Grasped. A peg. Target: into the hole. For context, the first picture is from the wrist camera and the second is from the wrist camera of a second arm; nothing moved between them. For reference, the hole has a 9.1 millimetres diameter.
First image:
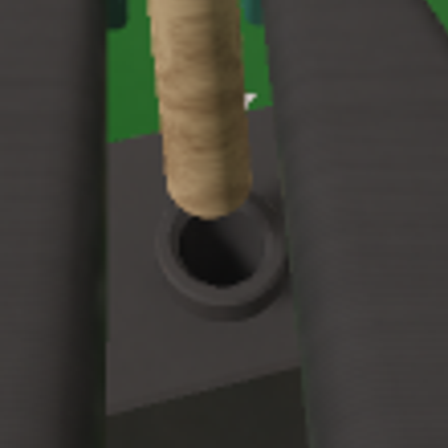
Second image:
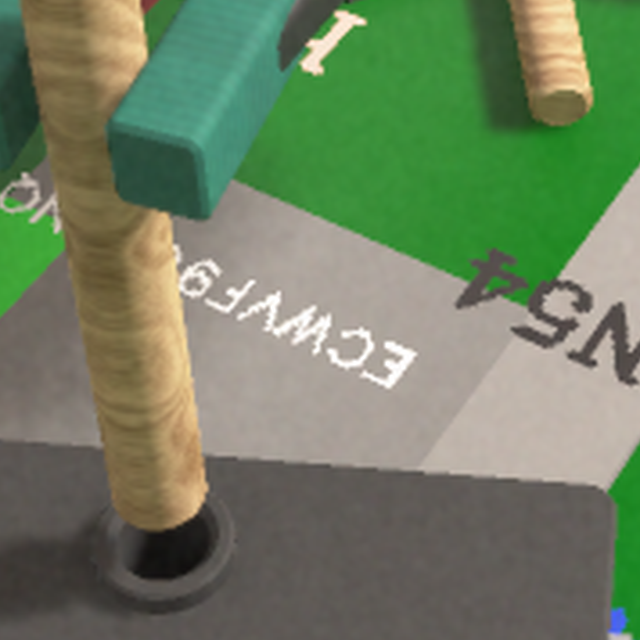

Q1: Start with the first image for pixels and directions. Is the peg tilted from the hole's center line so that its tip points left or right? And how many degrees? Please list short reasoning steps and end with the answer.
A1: Tip at (209, 184)
20 mm back along its center line: (196, 40)
If it were straight, that would be at (199, 40)
The difference has a component of 2.2 px left
At about 10.05 px/mm, that's 2.2 / 10.05 = 0.2 mm
Its tail end leans asin(0.2 / 20) = 1° that way, so its tip points right
Answer: Right, 1°
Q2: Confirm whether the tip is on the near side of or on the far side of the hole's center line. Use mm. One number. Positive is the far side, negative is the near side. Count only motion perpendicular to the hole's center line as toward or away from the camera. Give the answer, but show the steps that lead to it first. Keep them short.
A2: The first image: tip at (209, 184), hole at (221, 239)
The second image: tip at (160, 496), hole at (162, 536)
Let g be the gap along the axis, d the offset away from the first image's camera, and s the offset to the right in the first image
s ≈ -0.8 mm
In the first image it looks 4.9 mm out along the axis: 0.61 g + 0.8 d = 4.9
In the second image it looks 3.7 mm out along the axis: 0.58 g - 0.69 d + 0.43 s = 3.7
Solving: g = 7.5 mm, d = 0.4 mm
Answer: 0.4
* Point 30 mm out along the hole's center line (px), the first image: (205, 24)
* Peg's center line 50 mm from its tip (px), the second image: (100, 125)
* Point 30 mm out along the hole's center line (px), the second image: (126, 339)
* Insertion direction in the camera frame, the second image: [0.02, 0.70, 0.71]
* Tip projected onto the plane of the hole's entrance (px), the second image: (168, 542)
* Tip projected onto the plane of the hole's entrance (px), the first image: (213, 235)
